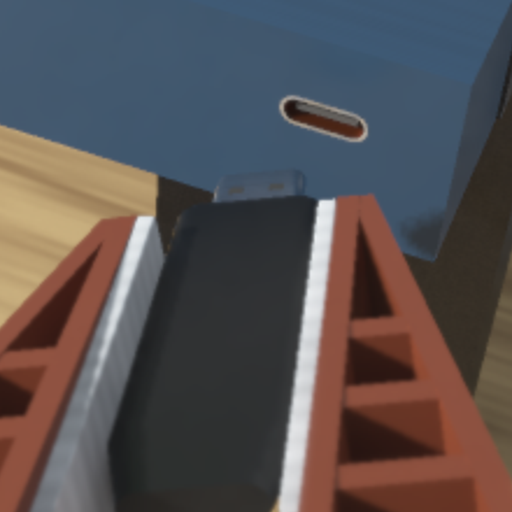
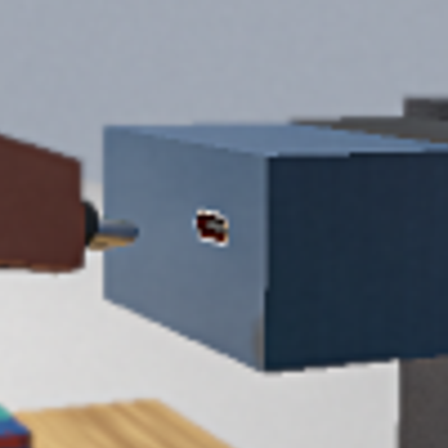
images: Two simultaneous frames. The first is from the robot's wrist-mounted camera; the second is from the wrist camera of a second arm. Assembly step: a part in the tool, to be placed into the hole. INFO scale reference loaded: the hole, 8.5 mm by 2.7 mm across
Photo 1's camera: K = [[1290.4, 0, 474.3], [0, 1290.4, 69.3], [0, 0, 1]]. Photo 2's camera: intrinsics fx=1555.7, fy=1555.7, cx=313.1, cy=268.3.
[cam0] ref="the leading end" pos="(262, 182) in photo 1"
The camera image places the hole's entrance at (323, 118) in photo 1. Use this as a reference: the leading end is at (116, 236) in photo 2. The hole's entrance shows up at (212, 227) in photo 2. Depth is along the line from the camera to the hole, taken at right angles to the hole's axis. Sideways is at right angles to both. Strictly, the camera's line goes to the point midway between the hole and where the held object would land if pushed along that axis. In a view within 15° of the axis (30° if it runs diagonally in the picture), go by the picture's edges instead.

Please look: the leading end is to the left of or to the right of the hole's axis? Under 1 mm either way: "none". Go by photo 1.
Left

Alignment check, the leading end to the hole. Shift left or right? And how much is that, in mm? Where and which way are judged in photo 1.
1.7 mm right

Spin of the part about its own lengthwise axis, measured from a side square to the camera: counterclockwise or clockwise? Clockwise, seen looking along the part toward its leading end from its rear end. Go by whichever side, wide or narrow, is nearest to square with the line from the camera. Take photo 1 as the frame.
Counterclockwise

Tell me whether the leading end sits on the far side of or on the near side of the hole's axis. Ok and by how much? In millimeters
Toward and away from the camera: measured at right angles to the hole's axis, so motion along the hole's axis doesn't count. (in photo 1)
1.4 mm to the far side

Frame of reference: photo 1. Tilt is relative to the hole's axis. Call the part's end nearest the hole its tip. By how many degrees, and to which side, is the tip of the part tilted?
10.8° to the left

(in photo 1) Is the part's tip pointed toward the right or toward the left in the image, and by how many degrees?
Toward the left, 10.8°

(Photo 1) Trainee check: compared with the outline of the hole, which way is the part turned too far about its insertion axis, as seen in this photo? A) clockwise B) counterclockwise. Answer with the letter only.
B

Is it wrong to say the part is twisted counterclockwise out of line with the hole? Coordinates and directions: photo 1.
No

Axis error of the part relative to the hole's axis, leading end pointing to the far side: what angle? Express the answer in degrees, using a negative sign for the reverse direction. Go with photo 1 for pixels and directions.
+15.1

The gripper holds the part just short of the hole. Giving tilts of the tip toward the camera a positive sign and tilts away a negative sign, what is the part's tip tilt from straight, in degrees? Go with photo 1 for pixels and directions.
-15.1°
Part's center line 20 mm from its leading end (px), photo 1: (235, 309)
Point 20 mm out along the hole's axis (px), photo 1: (244, 246)
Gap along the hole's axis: 10.7 mm
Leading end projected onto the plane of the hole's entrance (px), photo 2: (205, 231)
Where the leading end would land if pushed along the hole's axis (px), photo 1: (303, 118)

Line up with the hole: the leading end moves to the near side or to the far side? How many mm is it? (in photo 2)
2.2 mm to the near side
